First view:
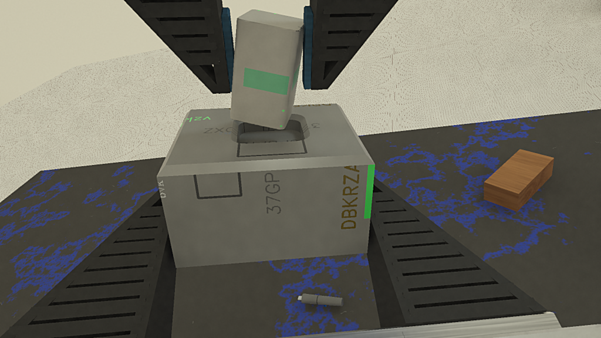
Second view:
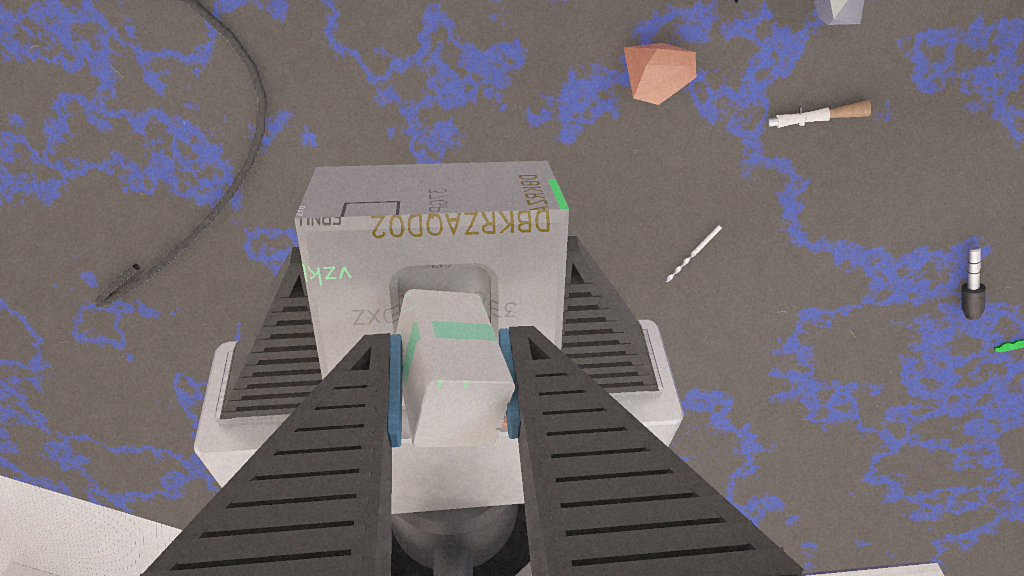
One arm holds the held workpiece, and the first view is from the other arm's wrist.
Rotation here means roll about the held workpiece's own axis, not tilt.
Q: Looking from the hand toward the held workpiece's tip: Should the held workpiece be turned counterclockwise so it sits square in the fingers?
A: yes
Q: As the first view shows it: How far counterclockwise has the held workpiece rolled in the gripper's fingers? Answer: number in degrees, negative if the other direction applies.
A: -15
